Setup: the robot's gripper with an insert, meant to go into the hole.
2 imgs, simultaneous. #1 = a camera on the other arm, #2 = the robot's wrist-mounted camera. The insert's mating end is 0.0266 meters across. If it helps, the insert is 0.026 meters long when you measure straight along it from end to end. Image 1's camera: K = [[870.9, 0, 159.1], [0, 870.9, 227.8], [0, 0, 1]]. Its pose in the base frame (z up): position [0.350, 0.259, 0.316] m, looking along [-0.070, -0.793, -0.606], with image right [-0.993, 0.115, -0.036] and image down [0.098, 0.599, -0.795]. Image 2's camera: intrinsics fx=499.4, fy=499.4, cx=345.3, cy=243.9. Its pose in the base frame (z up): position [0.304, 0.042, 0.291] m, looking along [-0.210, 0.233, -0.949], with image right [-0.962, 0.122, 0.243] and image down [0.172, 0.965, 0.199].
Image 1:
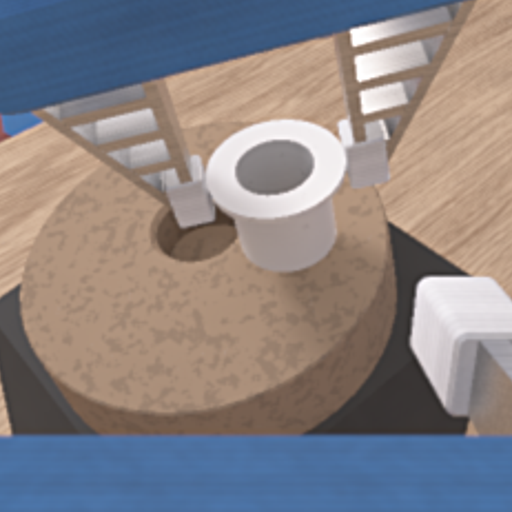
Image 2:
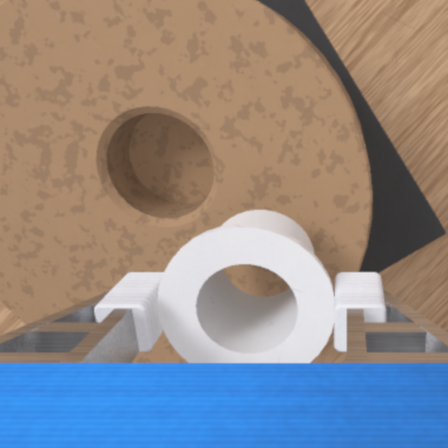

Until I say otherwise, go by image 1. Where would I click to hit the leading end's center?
(288, 234)

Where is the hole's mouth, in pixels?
(197, 223)

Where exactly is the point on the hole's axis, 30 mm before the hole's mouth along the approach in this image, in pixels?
(172, 153)

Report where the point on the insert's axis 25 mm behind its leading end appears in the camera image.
(275, 170)

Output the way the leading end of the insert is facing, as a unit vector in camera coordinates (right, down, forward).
[0.24, 0.67, 0.71]

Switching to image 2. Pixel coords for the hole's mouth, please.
(158, 169)

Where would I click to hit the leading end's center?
(262, 260)

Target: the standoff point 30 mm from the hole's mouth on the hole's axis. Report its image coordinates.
(105, 202)

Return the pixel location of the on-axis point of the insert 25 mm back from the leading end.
(248, 307)

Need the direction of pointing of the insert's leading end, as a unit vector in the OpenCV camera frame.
[-0.04, -0.36, 0.93]

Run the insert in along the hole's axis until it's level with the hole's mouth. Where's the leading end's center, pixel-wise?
(267, 246)

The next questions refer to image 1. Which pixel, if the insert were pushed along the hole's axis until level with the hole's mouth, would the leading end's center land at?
(293, 256)

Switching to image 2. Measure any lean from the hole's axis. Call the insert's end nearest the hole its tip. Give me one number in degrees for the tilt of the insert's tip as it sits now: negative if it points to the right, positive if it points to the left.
+2°

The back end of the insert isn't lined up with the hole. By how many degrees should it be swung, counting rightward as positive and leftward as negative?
-2°

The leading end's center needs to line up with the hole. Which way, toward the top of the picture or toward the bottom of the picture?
Up

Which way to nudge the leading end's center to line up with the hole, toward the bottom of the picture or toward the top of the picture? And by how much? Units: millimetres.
Up, 21.1 mm

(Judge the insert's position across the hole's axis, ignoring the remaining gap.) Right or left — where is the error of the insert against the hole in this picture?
Right

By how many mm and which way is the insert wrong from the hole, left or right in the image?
26.9 mm right

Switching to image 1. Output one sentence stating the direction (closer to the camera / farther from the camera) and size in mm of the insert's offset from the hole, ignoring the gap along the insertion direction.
The insert is 24.3 mm closer to the camera.

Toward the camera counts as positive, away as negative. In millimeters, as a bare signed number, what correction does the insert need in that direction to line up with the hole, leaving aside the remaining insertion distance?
-24.3
